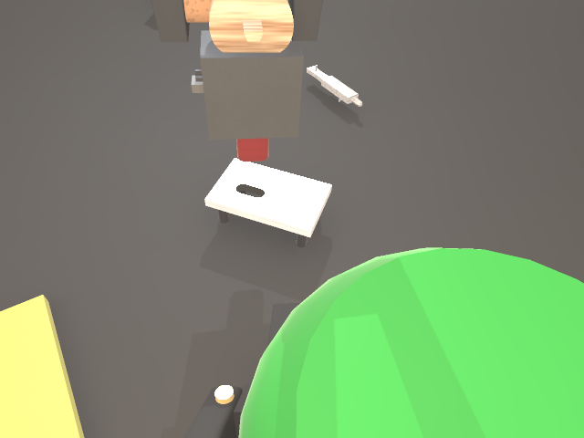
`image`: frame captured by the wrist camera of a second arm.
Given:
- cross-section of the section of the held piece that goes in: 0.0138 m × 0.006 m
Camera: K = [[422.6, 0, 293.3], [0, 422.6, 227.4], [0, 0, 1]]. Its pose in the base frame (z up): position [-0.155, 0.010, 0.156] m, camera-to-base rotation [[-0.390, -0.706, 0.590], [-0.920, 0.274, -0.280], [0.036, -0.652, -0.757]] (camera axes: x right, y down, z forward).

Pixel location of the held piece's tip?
(253, 157)

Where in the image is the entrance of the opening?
(250, 190)

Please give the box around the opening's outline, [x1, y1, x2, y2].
[236, 183, 264, 197]

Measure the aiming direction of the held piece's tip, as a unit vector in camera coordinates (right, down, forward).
[-0.05, 0.69, 0.73]

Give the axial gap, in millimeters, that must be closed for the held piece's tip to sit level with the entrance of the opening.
16.4 mm

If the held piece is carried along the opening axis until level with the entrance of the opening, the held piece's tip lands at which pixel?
(254, 184)

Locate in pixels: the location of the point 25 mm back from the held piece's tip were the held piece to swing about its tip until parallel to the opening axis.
(250, 108)

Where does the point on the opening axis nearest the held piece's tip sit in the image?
(248, 163)

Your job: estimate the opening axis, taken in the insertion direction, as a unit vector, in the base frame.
[0.00, 0.00, -1.00]

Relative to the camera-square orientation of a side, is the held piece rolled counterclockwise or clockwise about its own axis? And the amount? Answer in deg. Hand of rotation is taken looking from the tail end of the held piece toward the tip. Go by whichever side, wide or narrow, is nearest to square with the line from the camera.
3.1° counterclockwise

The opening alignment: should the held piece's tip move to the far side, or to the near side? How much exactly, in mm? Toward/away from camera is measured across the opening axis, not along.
4.2 mm to the near side

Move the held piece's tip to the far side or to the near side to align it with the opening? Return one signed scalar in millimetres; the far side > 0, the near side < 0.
-4.2

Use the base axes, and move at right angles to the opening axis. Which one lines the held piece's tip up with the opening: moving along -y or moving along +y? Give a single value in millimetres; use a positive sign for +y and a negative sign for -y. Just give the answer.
3.2

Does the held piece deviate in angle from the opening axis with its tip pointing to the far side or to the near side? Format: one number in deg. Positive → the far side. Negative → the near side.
-2.5

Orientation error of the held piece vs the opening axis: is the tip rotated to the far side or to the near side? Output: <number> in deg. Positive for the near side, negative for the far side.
2.5

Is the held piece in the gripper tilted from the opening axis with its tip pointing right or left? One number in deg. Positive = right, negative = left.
-1.2

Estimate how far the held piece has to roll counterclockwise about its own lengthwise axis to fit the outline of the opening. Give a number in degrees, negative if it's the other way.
-27.8

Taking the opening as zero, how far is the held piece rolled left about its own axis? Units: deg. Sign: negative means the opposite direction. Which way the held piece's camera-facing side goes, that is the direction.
-27.8

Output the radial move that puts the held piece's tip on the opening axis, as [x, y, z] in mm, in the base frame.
[-3.4, 3.2, 0.0]
